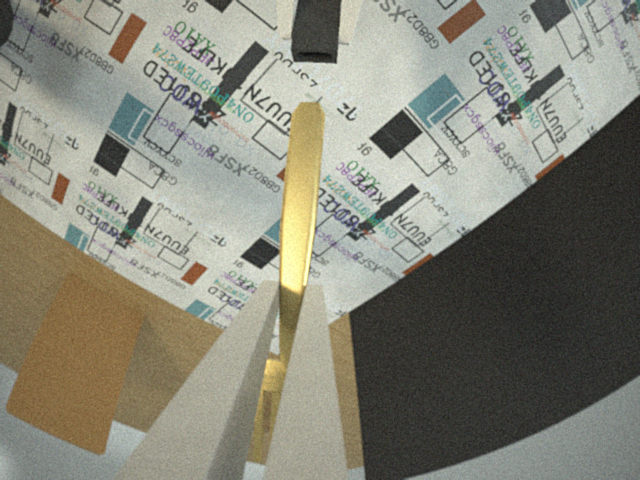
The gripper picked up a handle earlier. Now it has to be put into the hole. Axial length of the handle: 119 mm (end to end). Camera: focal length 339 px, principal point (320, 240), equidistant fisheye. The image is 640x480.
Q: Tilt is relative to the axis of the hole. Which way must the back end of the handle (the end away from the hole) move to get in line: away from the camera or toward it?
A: Away from the camera

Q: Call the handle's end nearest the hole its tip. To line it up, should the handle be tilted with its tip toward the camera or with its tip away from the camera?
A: Tilt it 2.9° with its tip toward the camera.

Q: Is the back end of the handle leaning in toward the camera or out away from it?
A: toward

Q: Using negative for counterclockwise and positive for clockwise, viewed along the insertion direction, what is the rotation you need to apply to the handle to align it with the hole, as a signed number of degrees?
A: +6.5°

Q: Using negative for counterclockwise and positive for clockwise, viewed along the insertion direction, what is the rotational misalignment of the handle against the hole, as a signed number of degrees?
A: -6.5°

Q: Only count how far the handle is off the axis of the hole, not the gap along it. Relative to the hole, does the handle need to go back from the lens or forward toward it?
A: Back from the lens, 2.6 mm.

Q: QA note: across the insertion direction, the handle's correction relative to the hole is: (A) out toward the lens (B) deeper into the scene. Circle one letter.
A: B

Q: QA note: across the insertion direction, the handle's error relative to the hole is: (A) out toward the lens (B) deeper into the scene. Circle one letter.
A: A

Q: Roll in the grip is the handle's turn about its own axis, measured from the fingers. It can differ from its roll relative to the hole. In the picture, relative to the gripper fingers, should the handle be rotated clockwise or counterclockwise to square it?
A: It should be rotated clockwise.

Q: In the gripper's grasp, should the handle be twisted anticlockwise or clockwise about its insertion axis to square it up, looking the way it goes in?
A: Clockwise

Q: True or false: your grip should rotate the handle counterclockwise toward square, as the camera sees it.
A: False
